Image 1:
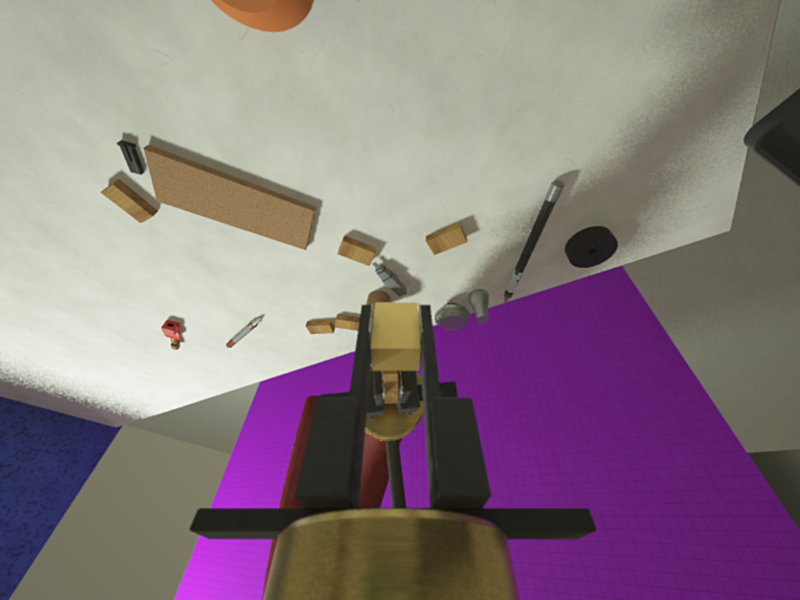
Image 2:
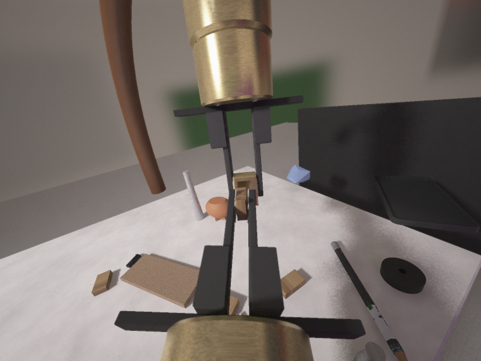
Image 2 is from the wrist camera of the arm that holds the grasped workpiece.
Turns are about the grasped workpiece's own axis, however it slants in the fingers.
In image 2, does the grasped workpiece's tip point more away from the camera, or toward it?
Away

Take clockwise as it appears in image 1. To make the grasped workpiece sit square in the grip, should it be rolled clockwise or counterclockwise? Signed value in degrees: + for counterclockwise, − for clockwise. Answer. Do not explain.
7
